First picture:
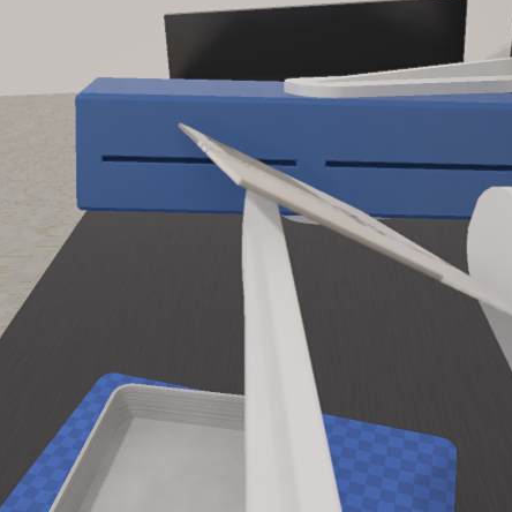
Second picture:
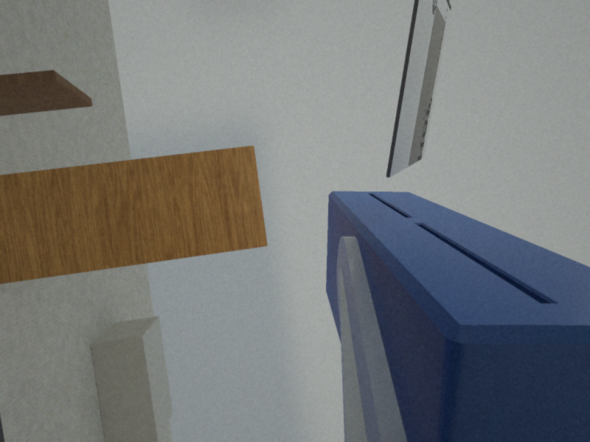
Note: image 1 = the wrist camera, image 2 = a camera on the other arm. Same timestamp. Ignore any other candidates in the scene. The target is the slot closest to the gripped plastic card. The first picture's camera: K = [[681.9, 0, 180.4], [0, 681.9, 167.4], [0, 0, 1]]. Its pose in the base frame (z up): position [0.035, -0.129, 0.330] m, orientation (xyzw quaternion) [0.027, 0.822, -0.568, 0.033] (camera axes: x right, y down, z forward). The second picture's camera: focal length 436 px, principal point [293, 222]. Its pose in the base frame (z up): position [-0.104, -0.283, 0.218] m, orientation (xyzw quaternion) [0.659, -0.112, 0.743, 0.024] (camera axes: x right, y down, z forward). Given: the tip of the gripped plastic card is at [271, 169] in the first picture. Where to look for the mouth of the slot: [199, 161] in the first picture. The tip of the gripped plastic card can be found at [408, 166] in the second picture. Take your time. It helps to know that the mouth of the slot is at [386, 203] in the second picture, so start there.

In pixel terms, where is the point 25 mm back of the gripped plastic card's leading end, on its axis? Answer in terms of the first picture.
[296, 186]

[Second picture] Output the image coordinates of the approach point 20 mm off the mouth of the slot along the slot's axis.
[389, 141]

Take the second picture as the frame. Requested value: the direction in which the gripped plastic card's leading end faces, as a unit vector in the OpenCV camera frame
[-0.10, 0.96, 0.28]

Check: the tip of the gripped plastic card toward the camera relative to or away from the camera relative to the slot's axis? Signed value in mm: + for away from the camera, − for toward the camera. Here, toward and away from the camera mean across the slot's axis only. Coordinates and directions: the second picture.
-17

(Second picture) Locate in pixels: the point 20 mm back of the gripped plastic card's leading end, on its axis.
[421, 93]

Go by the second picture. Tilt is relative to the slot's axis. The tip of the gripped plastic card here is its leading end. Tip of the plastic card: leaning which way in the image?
Left

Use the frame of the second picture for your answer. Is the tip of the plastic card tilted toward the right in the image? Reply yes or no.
no

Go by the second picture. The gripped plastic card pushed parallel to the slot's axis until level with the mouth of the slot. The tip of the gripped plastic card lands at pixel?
[405, 212]

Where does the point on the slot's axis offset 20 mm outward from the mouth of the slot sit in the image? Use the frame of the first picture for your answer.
[201, 179]

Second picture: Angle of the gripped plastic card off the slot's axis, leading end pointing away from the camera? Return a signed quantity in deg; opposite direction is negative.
4

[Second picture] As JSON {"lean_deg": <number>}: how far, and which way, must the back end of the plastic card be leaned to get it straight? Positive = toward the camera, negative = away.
{"lean_deg": -4}

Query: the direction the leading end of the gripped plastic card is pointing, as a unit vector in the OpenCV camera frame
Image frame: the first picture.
[-0.10, -0.15, 0.98]

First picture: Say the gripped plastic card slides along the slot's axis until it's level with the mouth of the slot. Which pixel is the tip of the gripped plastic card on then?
[265, 157]

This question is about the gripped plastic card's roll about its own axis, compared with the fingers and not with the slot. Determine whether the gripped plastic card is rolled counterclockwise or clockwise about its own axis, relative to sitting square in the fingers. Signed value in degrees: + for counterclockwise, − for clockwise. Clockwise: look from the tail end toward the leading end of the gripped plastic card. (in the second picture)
-25

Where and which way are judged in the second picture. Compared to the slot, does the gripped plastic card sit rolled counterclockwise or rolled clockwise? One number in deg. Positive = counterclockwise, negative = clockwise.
-25

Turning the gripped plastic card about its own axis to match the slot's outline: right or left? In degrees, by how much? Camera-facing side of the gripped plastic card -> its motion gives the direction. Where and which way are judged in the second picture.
25° right
